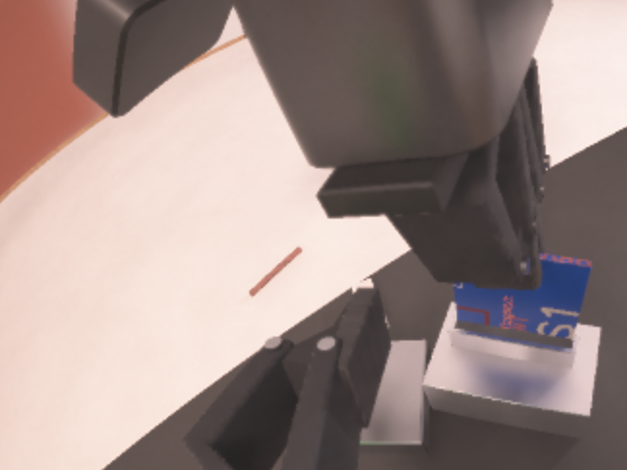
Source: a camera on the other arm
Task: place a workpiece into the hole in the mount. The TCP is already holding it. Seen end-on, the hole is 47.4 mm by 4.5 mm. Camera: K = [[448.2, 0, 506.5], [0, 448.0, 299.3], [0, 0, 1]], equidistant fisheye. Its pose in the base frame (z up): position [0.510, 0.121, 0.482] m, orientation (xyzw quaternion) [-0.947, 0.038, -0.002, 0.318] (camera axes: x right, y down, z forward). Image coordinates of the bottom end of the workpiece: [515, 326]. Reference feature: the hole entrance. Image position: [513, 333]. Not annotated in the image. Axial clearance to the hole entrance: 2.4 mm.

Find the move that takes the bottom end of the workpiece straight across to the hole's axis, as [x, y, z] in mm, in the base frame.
[-0.9, -1.7, 0.0]

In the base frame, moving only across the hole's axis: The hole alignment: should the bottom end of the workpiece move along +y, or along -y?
-y

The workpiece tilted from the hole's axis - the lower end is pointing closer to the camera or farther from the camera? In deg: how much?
2 deg closer

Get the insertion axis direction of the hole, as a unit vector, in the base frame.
[0.00, 0.00, -1.00]

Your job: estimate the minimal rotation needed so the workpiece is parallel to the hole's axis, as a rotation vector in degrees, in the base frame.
[1, -3, 0]

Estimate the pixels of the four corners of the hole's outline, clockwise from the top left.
[456, 319], [573, 339], [572, 349], [453, 328]

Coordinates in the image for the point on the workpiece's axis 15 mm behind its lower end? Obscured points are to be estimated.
[516, 302]

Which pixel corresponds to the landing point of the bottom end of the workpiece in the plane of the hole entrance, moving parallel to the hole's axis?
[515, 330]

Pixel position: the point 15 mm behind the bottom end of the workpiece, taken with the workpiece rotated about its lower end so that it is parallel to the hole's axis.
[514, 303]
